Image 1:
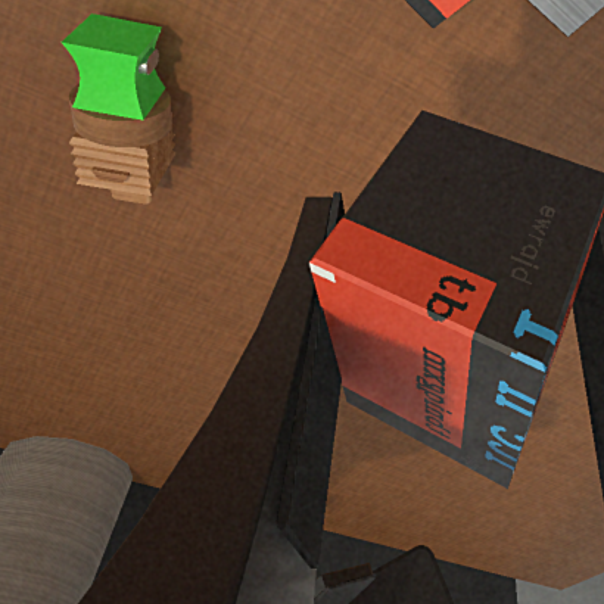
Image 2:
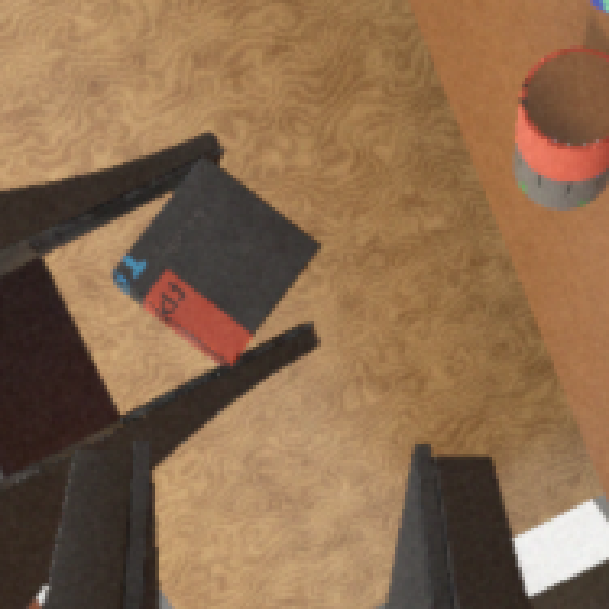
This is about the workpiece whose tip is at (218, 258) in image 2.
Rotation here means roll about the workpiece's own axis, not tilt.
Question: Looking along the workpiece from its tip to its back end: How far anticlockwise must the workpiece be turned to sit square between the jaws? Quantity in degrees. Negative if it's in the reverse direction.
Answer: -25
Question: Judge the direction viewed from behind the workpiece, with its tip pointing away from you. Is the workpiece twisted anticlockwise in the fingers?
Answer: no
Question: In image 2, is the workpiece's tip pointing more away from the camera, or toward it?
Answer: toward
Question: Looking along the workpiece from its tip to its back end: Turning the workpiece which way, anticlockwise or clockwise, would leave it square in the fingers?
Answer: clockwise
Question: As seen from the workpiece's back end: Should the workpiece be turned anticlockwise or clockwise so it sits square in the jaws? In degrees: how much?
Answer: anticlockwise, 25 deg
